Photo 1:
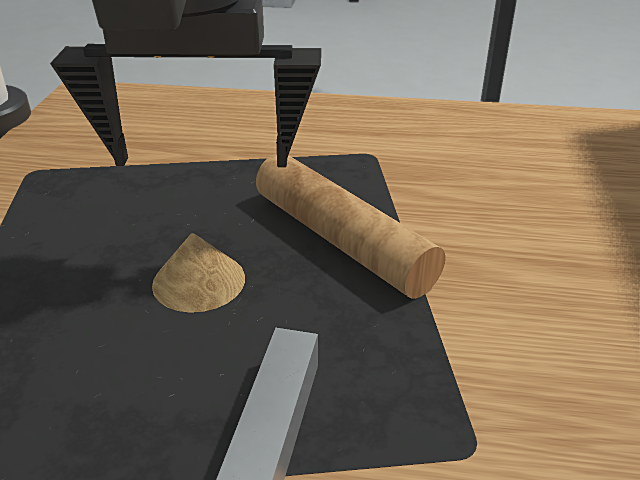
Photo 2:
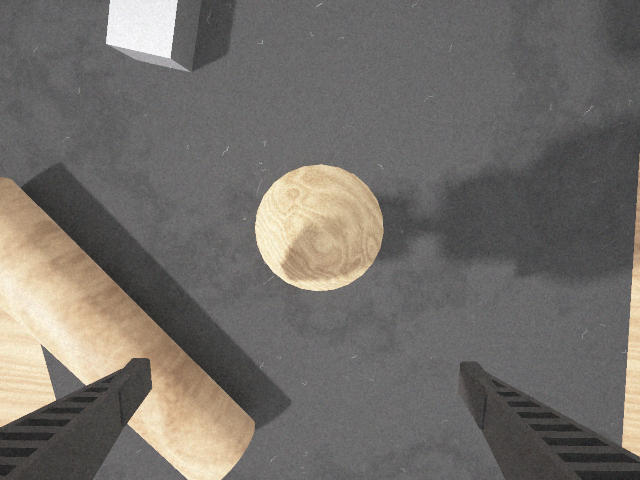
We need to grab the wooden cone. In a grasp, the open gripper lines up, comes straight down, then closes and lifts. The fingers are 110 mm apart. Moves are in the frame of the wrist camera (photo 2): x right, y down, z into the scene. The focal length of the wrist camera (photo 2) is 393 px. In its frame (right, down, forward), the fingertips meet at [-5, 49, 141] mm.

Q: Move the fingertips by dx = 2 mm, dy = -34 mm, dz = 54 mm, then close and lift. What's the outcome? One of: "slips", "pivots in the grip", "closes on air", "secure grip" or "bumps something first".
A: slips

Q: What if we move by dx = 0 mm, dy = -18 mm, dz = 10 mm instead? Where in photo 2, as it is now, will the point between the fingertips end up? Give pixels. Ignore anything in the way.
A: [306, 319]

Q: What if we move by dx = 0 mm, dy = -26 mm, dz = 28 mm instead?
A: [307, 292]

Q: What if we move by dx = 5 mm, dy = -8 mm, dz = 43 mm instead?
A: [319, 327]

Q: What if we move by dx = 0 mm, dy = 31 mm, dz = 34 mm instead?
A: [308, 419]
